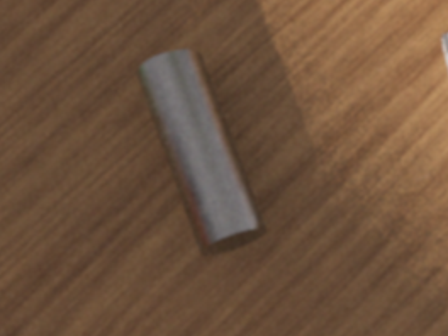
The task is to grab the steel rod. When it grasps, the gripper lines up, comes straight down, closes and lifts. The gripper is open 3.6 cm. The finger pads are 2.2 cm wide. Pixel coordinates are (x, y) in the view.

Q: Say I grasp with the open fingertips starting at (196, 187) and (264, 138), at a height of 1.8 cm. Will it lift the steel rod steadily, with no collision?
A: No.
